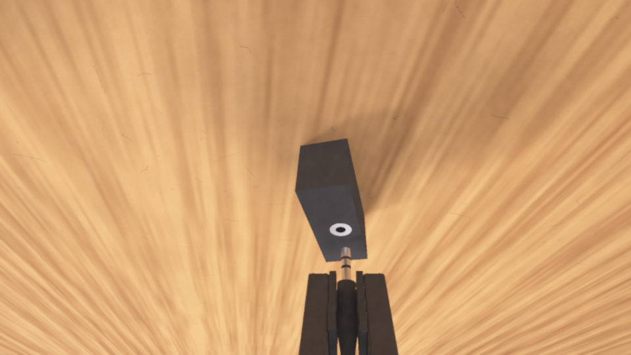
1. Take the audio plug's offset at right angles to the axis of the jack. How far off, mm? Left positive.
-2 mm

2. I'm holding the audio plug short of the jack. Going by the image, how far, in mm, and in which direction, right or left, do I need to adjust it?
2 mm, left

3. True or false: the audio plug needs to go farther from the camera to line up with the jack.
False

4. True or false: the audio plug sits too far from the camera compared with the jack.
True

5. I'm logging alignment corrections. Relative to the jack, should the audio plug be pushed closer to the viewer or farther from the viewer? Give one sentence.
It should be pushed closer to the viewer.
